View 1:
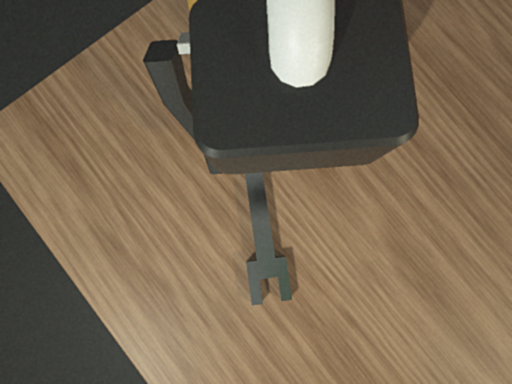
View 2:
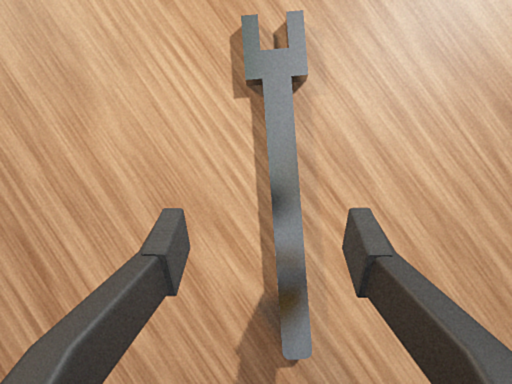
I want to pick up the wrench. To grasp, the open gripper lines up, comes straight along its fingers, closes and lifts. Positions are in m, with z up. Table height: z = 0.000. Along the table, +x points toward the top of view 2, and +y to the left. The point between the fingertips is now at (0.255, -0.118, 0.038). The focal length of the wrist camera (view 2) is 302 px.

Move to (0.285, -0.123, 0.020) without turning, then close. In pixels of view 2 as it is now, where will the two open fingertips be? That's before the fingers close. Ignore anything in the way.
(205, 169) and (344, 168)

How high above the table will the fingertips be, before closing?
0.020 m

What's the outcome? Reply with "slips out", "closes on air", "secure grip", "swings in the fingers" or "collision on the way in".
closes on air

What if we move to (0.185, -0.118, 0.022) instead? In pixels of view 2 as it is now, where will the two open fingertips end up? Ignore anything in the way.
(194, 363) and (337, 365)

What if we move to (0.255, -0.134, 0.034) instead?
(223, 228) and (376, 228)

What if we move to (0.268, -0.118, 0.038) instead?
(187, 201) and (344, 201)

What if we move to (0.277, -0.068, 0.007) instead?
(115, 184) and (241, 183)

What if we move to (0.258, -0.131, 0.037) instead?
(214, 221) and (372, 221)

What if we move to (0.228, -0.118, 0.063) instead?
(169, 305) and (363, 307)

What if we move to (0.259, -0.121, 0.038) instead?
(194, 219) and (351, 219)

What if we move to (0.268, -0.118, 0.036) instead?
(188, 200) and (343, 199)
